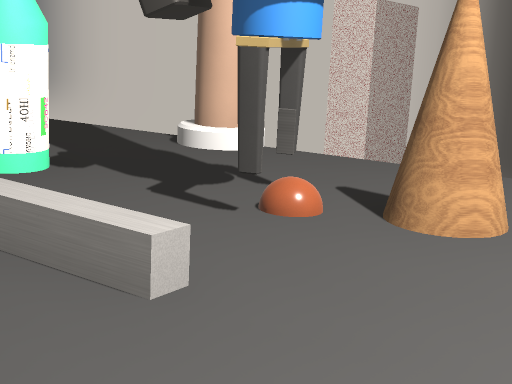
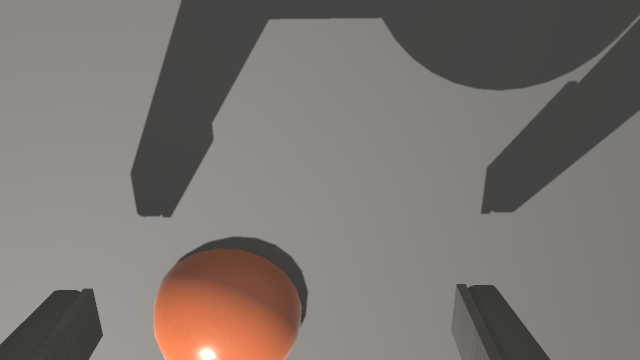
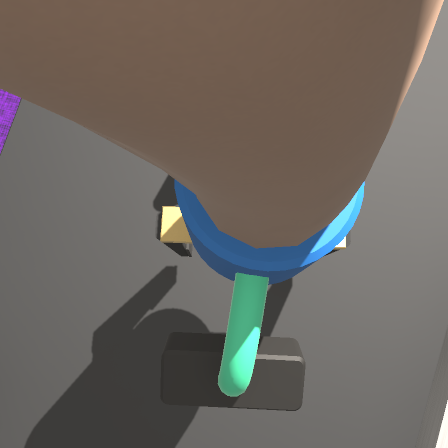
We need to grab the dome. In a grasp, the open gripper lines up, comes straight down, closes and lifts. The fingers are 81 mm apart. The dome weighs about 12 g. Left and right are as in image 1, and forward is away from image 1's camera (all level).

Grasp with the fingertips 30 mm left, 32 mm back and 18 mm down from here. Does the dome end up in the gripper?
No.
